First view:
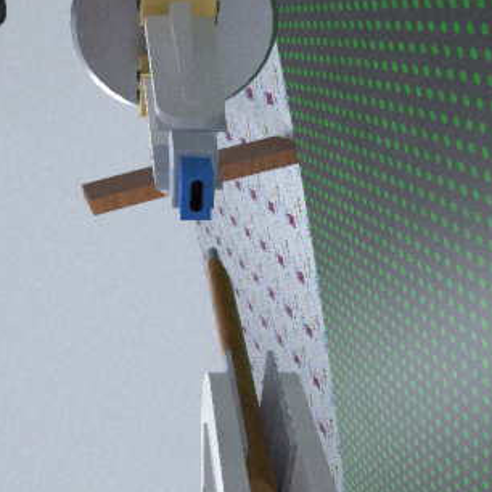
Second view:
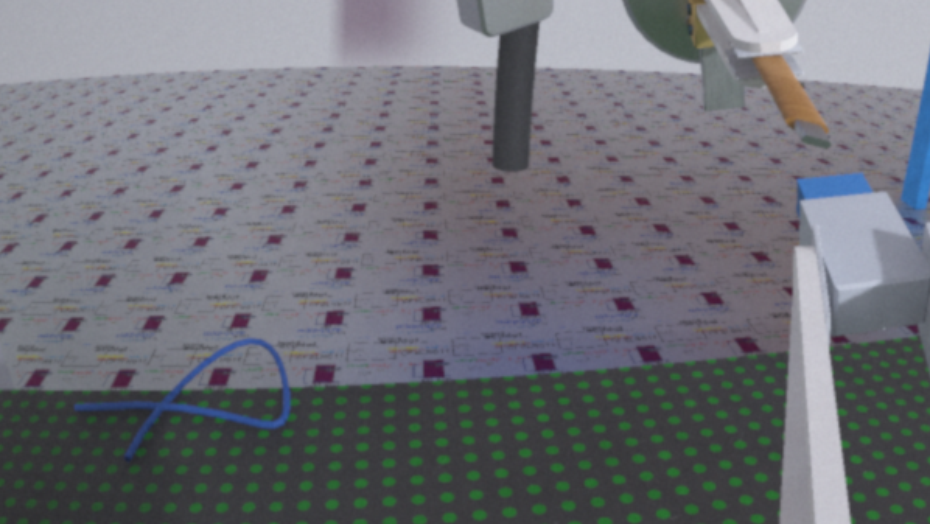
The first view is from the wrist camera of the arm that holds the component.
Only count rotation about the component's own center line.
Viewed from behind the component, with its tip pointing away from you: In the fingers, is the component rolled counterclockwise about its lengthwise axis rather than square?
yes
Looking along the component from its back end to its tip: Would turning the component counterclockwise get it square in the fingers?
no
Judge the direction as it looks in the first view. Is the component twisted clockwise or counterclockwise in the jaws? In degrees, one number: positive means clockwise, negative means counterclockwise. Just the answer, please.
-22
